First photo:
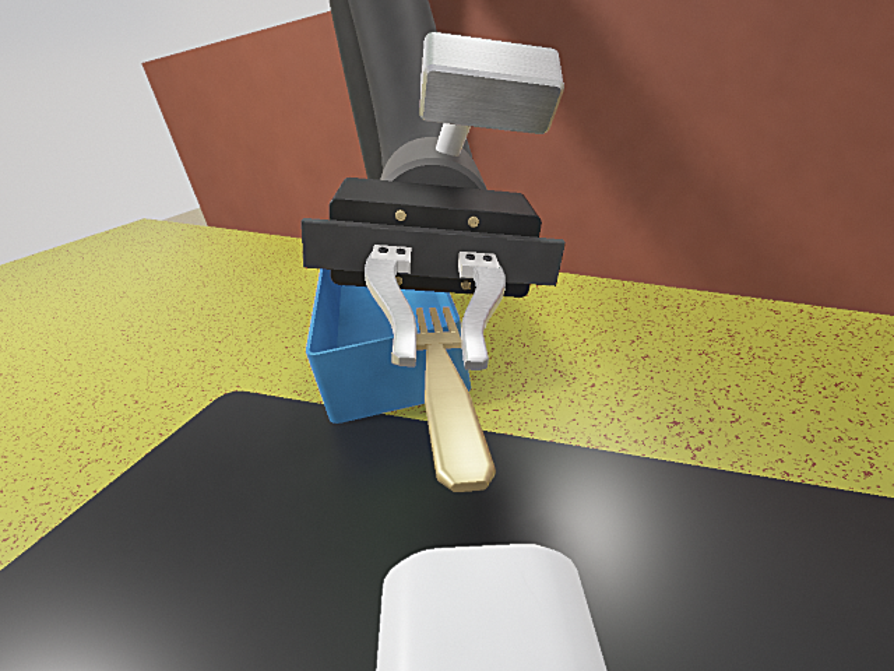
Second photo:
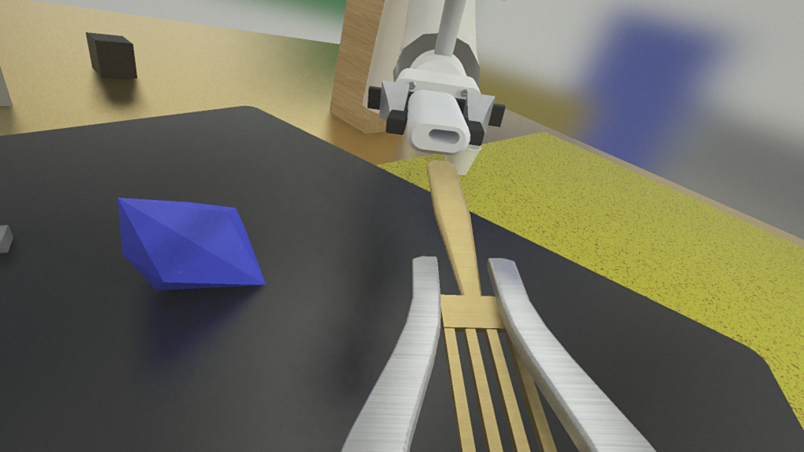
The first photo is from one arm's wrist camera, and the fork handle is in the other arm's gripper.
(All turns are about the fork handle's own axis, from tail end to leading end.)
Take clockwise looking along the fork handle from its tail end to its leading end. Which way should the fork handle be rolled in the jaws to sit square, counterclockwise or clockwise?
Counterclockwise

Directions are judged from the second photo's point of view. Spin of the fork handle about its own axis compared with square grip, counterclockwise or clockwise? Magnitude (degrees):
Clockwise, 5°

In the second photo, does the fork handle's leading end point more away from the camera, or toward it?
Away
